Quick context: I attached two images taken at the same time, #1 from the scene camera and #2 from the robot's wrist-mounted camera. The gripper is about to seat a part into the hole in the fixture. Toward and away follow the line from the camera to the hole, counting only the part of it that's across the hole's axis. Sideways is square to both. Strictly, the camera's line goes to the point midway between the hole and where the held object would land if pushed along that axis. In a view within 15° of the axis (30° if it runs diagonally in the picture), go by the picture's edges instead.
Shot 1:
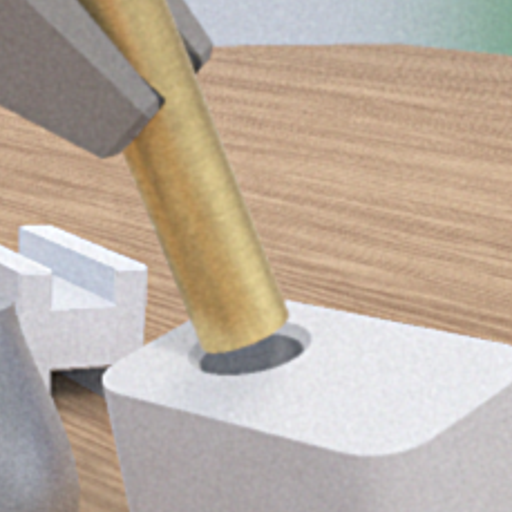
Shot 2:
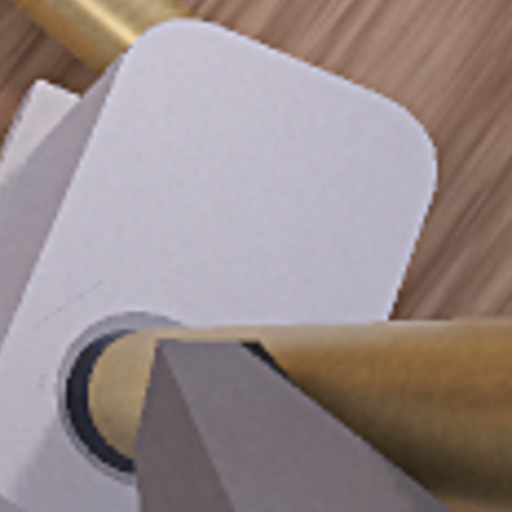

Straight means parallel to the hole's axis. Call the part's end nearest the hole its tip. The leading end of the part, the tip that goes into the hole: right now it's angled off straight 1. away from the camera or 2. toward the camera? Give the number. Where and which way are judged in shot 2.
1

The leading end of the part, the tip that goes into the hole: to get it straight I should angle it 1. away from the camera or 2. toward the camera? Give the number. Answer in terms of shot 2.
2

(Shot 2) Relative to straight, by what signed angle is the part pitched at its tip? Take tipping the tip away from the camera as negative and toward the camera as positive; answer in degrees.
-6°

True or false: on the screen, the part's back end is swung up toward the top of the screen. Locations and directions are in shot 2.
False
